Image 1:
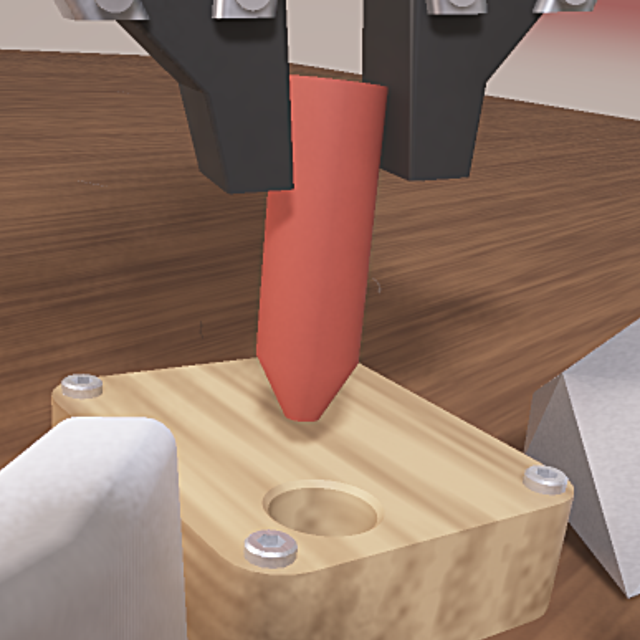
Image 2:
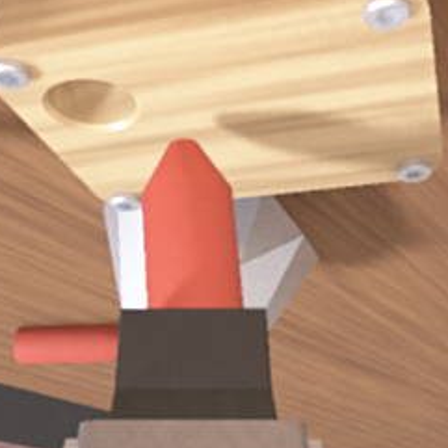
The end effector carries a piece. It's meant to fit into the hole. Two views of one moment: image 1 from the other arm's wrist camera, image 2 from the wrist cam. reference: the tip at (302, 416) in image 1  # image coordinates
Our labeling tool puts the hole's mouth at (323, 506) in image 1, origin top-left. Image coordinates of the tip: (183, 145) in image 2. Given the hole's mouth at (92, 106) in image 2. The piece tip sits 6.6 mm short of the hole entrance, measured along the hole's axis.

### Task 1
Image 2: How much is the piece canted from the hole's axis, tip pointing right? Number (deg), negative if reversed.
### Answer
-6
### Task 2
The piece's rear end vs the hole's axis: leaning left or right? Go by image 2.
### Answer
right
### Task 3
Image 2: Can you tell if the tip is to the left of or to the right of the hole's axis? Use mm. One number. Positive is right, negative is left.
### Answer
15.6
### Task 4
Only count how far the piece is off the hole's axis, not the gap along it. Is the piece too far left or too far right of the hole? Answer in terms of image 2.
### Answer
right
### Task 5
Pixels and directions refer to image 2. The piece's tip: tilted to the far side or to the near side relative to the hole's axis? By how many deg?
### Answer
near side, 1°
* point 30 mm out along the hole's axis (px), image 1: (347, 289)
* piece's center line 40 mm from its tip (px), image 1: (328, 128)
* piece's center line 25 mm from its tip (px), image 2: (194, 291)
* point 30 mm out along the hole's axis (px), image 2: (74, 275)
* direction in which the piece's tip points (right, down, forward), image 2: [-0.07, -0.90, 0.42]
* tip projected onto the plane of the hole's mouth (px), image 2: (184, 111)
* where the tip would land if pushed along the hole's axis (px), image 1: (298, 457)
